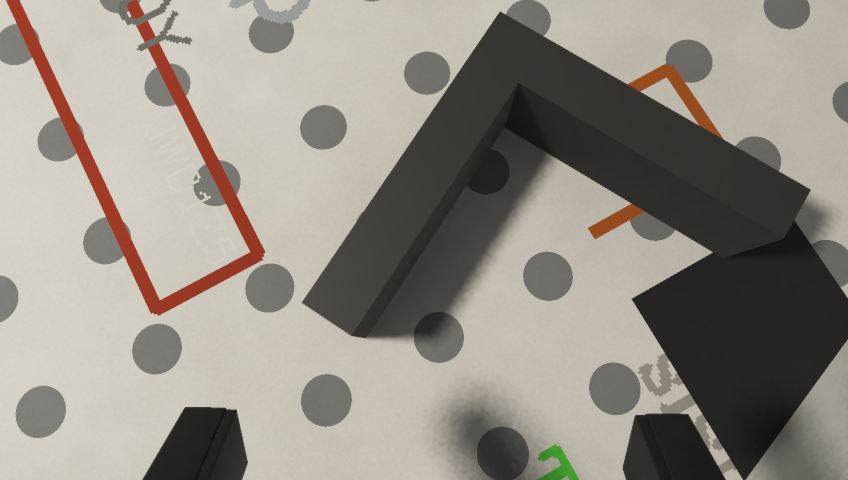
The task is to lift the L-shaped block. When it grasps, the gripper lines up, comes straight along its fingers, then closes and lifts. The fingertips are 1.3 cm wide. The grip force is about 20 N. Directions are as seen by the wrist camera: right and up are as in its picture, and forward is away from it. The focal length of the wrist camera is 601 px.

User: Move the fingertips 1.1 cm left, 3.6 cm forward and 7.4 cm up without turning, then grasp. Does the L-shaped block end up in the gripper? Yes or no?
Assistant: No

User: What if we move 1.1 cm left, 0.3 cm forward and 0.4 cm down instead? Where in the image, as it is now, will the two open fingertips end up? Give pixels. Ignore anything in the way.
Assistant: [185, 451] and [556, 457]
